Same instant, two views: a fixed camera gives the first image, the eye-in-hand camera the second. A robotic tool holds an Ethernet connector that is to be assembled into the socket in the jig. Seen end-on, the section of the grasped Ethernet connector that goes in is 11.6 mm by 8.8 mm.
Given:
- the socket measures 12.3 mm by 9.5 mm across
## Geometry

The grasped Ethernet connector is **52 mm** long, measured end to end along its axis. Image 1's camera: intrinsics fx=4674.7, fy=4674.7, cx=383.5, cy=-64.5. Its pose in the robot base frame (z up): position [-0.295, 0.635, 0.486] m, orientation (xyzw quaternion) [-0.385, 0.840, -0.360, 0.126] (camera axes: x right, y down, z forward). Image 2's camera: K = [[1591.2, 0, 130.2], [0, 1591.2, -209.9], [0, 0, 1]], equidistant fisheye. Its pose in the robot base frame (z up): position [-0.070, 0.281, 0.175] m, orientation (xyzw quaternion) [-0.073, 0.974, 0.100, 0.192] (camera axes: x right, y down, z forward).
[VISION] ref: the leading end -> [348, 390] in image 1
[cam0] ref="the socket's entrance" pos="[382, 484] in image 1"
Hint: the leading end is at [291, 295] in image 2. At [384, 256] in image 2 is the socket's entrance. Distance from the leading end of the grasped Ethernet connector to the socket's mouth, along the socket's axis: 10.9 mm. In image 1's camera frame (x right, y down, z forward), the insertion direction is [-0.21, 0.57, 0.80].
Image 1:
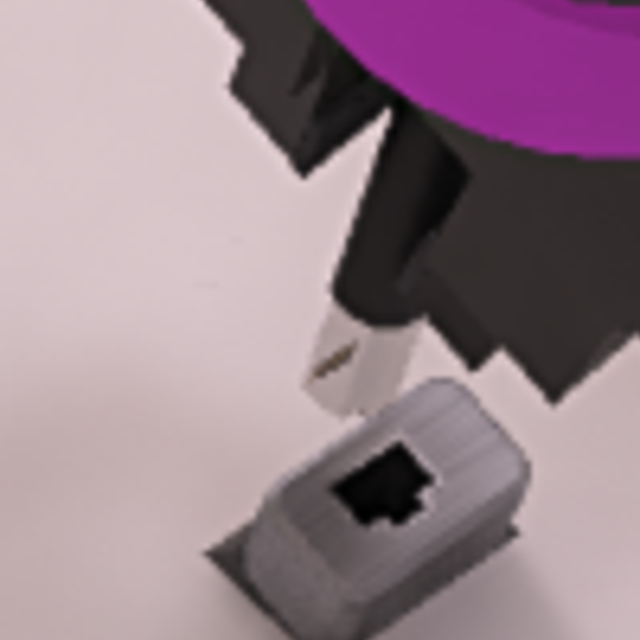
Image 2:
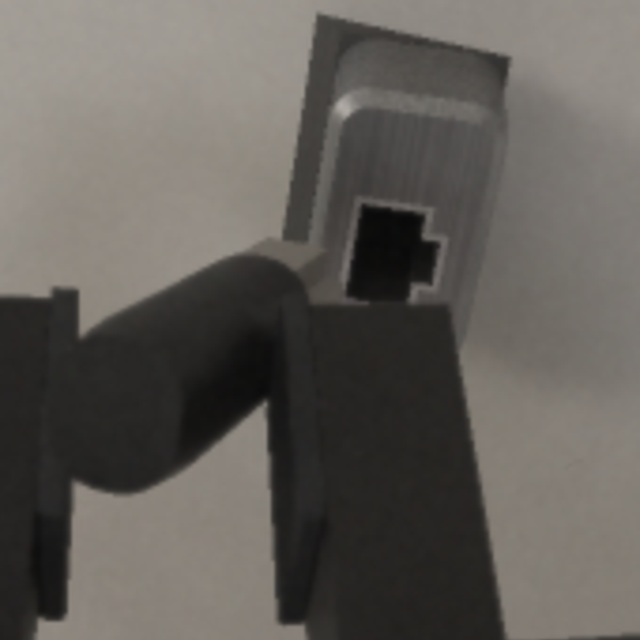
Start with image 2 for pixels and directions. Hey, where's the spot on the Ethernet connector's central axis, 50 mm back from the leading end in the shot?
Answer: [124, 407]
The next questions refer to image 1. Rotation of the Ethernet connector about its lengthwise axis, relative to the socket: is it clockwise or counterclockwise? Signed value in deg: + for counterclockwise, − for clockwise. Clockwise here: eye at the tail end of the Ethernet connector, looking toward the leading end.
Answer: 3
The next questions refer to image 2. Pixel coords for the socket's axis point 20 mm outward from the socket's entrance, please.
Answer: [376, 349]
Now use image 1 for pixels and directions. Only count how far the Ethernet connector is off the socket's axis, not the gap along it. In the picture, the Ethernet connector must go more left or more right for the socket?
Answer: More right
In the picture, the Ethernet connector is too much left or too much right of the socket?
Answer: Too much left
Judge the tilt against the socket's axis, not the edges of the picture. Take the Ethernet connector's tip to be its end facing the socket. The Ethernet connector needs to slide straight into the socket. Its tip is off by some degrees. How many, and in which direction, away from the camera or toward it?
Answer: 21 degrees, toward the camera.
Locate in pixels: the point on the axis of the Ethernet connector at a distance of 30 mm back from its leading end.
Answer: [415, 204]
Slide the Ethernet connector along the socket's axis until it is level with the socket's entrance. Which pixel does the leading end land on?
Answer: [331, 432]
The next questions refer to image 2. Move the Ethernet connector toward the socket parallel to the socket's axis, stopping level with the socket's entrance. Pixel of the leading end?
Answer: [300, 247]
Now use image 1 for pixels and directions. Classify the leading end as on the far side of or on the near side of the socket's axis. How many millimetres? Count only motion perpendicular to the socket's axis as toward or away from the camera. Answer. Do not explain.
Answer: Far side, 4.1 mm
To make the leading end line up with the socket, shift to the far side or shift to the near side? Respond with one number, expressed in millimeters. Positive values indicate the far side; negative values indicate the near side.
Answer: -4.1
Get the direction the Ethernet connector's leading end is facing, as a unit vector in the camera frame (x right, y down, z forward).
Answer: [-0.27, 0.81, 0.53]
